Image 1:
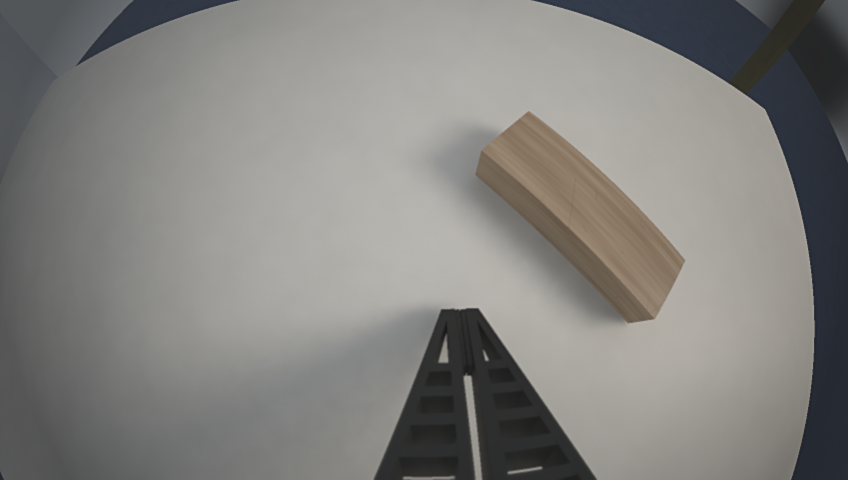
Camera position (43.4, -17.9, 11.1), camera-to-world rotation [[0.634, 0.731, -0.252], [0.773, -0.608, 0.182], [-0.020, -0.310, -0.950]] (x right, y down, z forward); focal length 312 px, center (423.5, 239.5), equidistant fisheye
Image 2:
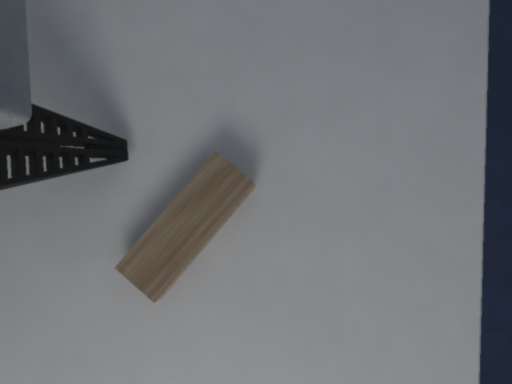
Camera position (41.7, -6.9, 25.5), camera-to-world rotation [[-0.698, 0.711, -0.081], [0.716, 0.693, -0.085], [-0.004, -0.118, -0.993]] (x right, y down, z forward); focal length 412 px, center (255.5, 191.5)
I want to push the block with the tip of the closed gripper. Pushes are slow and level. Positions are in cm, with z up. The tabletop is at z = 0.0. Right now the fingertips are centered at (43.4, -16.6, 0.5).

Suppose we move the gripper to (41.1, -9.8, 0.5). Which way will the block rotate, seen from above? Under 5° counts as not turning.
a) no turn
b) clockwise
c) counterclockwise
b

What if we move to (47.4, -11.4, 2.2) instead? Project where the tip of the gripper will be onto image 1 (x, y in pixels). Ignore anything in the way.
(647, 289)

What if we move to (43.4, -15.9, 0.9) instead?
(476, 299)

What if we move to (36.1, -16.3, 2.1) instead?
(335, 143)

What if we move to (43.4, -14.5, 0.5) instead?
(503, 275)
